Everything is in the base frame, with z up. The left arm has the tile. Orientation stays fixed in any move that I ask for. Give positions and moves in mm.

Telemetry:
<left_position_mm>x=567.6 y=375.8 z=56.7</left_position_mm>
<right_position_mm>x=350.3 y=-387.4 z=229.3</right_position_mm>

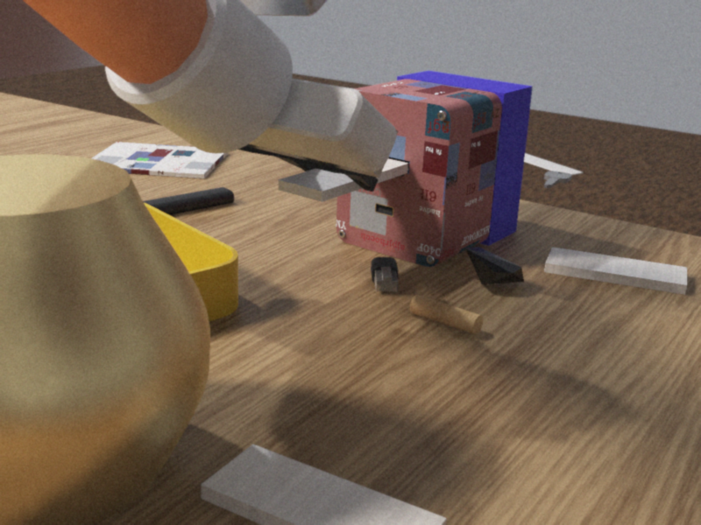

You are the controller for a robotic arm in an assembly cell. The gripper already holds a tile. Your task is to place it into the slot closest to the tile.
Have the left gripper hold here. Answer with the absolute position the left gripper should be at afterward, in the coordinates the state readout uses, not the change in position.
x=567.6 y=375.8 z=56.7
